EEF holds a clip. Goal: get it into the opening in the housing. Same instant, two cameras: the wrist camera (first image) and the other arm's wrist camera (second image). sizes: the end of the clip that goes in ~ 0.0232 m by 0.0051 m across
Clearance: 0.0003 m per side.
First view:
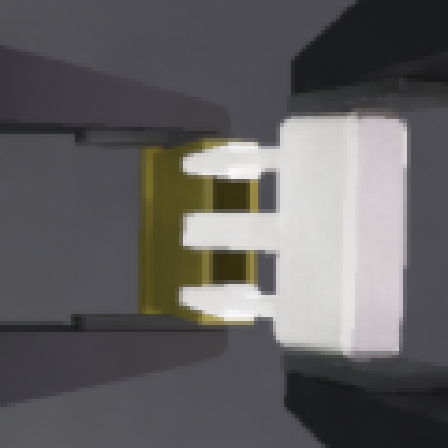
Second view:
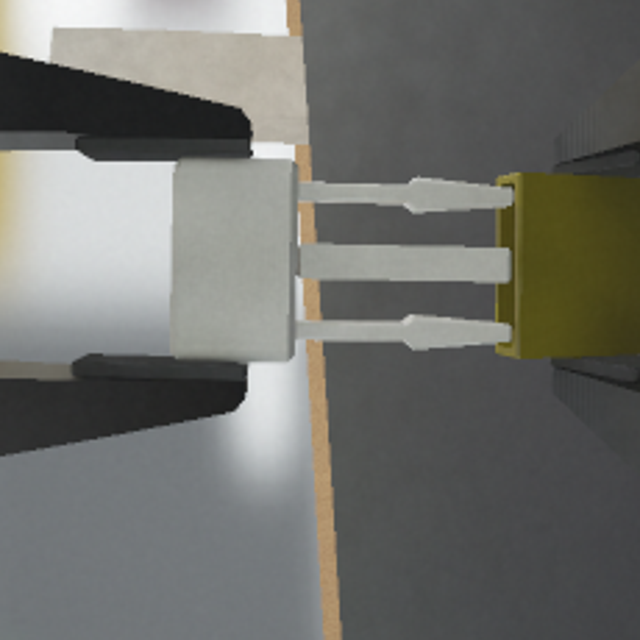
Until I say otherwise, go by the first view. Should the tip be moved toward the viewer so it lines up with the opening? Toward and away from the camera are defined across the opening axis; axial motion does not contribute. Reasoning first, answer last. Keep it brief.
The first view: tip at (198, 230), opening at (230, 231)
The second view: tip at (507, 265), opening at (506, 265)
Let g be the gap along the axis, d the offset away from the first view's camera, and s the offset downward in the first view
s ≈ -0.1 mm
In the first view it looks -4.5 mm out along the axis: 0.31 g + 0.95 d = -4.5
In the second view it looks 0.0 mm out along the axis: 0.91 g + 0.41 d + 0.01 s = 0.0
Solving: g = 2.5 mm, d = -5.6 mm
Final answer: No

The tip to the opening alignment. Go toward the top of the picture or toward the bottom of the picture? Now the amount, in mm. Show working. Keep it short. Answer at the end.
Tip at (198, 230), opening at (230, 231)
Gap along the axis ≈ 2.5 mm
Pushed straight in, it lands at (193, 230)
Its miss has a component of 1.0 px toward the top of the picture
Scale that way ≈ 6.94 px/mm
Offset = 1.0 / 6.94 = 0.1 mm
Final answer: 0.1 mm down

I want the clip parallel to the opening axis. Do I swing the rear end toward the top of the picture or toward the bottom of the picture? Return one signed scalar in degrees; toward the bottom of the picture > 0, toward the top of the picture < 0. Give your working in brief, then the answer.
Tip at (198, 230)
30 mm back along its center line: (306, 233)
If it were straight, that would be at (270, 229)
The difference has a component of 3.8 px toward the bottom of the picture
At about 8.44 px/mm, that's 3.8 / 8.44 = 0.5 mm
Its rear end leans asin(0.5 / 30) = 1° that way, so its tip points toward the top of the picture
Final answer: -1

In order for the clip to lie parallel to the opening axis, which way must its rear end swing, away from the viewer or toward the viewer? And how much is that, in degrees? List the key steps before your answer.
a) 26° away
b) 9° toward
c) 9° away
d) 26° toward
Tip at (198, 230)
30 mm back along its center line: (306, 233)
If it were straight, that would be at (270, 229)
The difference has a component of 37.7 px away from the viewer
At about 7.82 px/mm, that's 37.7 / 7.82 = 4.8 mm
Its rear end leans asin(4.8 / 30) = 9° that way, so its tip points toward the viewer
Final answer: b

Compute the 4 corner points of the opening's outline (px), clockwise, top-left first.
(213, 148), (250, 149), (247, 313), (210, 313)

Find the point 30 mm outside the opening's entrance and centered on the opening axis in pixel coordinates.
(306, 230)

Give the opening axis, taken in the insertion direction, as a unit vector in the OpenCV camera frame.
[-0.12, 0.00, 0.99]

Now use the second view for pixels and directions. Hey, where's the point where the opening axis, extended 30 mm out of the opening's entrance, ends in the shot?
(303, 263)

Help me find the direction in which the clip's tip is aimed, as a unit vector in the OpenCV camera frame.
[1.00, 0.02, 0.03]

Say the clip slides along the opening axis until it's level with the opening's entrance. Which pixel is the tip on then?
(523, 265)

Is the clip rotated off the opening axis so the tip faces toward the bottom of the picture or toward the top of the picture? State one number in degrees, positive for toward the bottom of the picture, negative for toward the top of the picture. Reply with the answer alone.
+1
